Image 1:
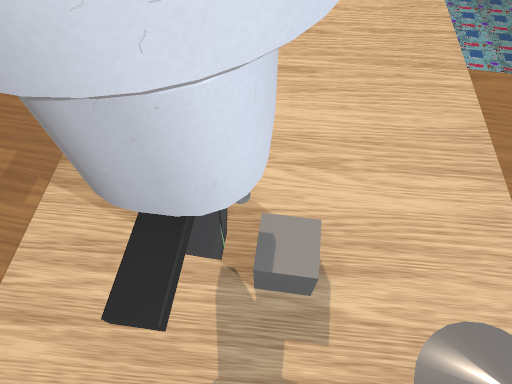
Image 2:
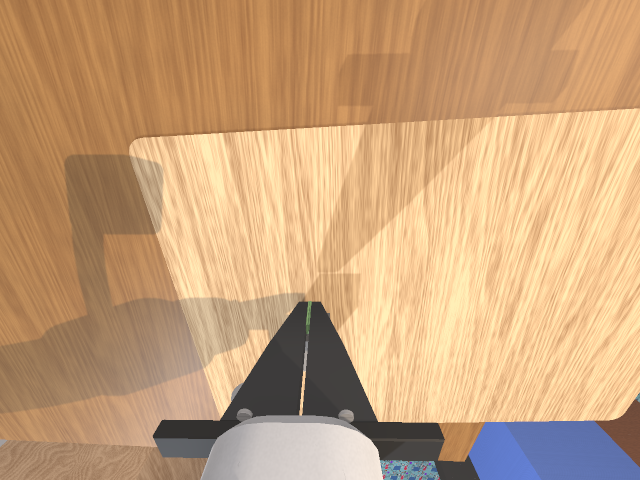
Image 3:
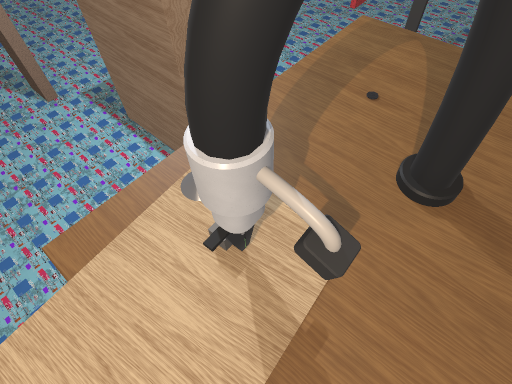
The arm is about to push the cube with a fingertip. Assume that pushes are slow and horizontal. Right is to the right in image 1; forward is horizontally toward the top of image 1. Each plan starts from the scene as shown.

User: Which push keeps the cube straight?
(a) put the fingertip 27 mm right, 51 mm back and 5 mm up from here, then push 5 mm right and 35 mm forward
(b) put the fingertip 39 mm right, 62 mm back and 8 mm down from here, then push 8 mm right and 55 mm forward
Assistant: (a)

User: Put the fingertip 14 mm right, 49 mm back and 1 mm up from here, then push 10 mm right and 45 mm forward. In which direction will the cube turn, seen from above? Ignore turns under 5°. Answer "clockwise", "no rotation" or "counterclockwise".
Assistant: clockwise

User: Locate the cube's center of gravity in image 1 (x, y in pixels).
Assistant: (286, 255)

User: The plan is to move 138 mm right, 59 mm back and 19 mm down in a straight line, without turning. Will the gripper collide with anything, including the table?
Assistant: Yes.

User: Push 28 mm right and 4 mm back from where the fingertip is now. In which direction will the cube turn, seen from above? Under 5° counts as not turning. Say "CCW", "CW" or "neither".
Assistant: neither

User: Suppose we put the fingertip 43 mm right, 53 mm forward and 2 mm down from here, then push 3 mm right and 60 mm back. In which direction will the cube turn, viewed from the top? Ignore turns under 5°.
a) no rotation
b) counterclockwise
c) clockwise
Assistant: c

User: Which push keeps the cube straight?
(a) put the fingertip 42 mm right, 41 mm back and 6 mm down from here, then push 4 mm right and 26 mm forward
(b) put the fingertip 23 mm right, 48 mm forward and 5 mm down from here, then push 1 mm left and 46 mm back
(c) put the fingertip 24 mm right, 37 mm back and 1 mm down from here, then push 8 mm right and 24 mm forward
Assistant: (c)
